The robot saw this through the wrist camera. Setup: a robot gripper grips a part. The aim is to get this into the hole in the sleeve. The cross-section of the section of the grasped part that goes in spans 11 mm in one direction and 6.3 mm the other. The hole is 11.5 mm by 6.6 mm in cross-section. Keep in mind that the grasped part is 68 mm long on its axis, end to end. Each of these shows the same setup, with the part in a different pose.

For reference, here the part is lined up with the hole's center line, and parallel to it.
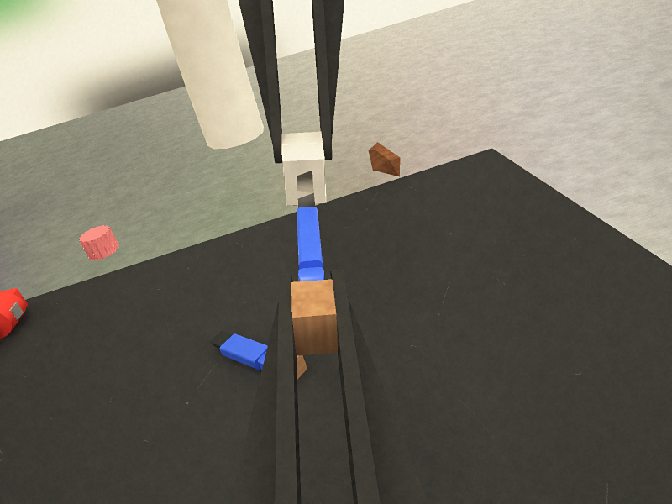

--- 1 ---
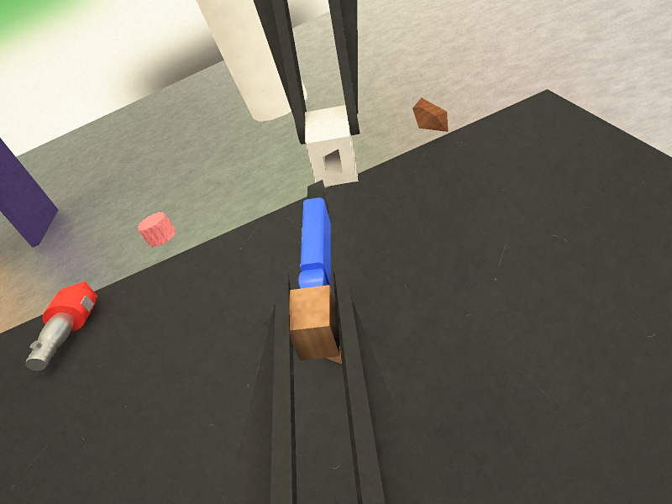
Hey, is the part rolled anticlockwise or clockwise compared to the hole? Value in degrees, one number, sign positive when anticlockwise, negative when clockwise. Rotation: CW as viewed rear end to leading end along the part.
1
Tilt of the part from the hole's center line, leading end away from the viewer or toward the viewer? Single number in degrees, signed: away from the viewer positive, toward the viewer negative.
-5
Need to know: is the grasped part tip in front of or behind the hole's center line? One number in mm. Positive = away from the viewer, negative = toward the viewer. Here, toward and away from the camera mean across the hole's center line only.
5
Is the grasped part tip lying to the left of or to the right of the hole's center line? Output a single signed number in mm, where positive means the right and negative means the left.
-6
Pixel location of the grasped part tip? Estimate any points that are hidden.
(317, 191)
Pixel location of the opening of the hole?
(332, 162)
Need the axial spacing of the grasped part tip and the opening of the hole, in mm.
11

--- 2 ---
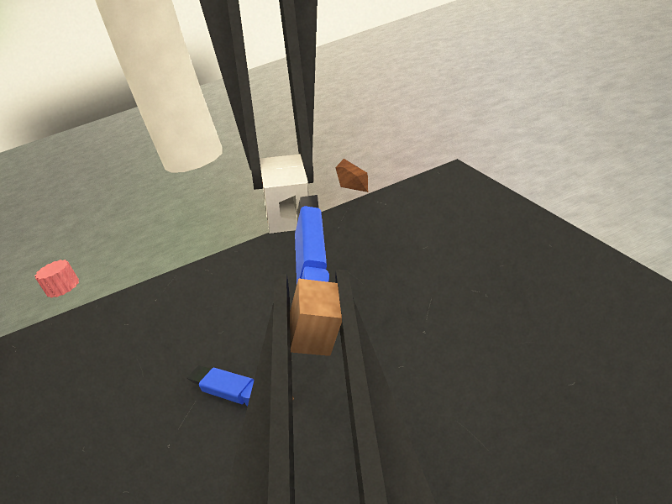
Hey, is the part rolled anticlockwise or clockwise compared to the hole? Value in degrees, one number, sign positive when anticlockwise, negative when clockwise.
-15
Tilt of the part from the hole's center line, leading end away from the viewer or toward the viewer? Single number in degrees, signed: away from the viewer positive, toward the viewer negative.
-1
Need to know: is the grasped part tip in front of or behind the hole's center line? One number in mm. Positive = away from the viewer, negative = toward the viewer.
-1
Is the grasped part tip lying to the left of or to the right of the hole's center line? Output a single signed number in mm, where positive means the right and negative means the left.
7
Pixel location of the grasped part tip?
(306, 204)
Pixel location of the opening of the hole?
(288, 208)
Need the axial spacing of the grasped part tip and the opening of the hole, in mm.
2

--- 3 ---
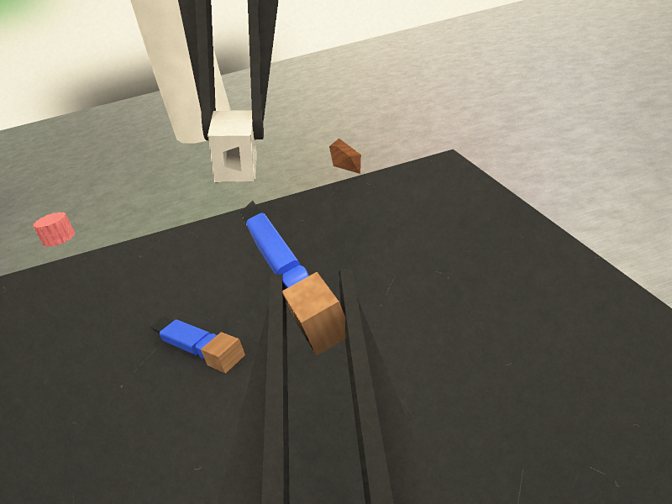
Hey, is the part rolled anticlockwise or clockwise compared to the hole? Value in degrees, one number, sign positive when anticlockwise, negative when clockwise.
17
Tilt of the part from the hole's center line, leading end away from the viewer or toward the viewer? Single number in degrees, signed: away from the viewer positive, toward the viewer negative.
5
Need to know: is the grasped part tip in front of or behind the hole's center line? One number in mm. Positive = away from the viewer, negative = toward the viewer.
8
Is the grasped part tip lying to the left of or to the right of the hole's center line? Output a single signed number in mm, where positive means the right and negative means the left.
9
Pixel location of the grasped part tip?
(250, 214)
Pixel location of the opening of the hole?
(232, 159)
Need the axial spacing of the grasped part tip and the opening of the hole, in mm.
27
